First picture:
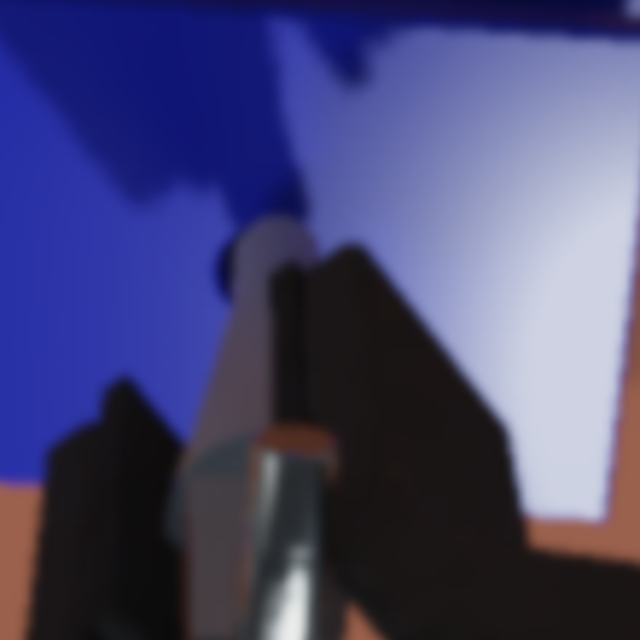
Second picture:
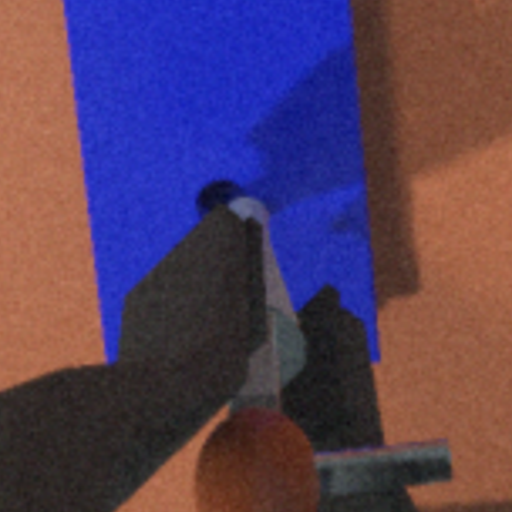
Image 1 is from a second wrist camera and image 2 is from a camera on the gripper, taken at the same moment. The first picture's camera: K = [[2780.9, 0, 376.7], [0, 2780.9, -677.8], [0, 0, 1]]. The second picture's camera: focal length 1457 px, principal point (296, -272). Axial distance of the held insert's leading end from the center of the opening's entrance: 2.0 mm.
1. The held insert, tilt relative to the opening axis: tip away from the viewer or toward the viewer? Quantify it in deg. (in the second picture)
Away, 1°

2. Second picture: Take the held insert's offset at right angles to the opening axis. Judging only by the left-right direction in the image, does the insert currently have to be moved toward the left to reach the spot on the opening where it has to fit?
Yes
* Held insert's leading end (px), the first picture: (278, 254)
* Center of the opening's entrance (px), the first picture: (264, 271)
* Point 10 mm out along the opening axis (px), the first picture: (264, 383)
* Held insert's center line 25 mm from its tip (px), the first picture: (269, 568)
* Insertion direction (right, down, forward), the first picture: [-0.04, -0.18, 0.98]
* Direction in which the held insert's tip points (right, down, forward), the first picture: [-0.02, -0.17, 0.99]
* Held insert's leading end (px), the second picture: (245, 217)
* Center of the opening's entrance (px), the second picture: (222, 203)
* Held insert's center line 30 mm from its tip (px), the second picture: (253, 415)
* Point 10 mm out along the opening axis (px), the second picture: (222, 259)
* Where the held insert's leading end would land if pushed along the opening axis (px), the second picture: (244, 206)
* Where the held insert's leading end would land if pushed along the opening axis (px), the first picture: (278, 233)

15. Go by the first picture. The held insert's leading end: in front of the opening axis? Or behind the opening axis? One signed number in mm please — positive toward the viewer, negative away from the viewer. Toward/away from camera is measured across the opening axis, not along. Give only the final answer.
2
